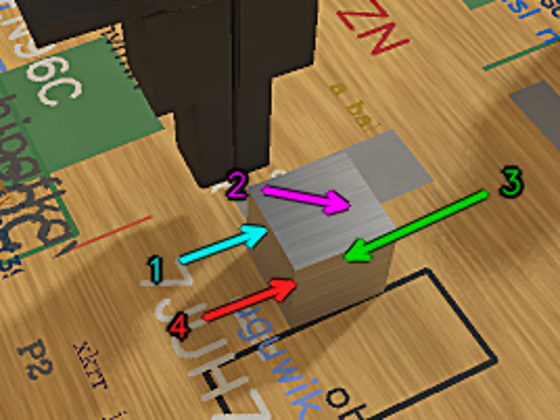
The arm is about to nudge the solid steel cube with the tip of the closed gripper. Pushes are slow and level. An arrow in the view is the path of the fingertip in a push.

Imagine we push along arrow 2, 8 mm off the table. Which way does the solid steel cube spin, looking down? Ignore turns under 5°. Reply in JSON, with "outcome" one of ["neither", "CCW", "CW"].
{"outcome": "CW"}
